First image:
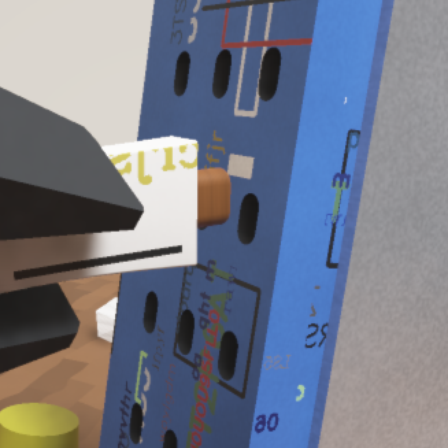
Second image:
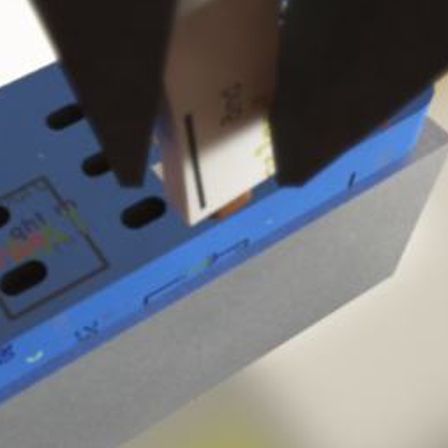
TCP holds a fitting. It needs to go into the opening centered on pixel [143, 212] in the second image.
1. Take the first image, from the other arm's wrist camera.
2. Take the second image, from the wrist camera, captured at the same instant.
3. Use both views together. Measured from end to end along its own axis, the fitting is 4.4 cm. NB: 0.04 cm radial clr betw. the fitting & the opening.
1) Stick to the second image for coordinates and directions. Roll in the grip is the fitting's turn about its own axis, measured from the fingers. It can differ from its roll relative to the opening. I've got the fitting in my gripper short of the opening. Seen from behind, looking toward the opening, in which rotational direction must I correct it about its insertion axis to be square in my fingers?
Clockwise

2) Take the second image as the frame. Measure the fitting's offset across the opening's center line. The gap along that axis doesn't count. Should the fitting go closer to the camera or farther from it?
Farther

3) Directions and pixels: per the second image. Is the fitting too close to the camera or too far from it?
Too close

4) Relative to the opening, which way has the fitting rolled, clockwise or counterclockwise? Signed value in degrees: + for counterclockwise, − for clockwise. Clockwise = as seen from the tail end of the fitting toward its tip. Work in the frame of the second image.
-1

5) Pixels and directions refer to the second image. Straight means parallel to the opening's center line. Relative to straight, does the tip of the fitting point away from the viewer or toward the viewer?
away

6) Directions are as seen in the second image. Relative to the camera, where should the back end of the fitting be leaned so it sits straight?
Away from the camera

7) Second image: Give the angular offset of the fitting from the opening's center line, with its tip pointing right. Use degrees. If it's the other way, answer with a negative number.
+7

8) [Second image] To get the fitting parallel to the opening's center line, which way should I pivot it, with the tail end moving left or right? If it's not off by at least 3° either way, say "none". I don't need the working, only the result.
Right
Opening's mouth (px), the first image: [247, 218]
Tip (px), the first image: [221, 195]
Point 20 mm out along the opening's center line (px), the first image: [135, 211]
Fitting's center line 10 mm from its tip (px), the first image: [154, 204]
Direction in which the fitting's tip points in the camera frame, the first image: [0.83, -0.13, 0.53]
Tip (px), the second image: [226, 201]
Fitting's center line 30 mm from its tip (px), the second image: [211, 66]
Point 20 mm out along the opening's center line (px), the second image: [141, 132]
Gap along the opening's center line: 15.7 mm
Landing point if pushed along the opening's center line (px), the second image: [218, 261]
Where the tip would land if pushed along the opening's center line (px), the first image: [313, 203]
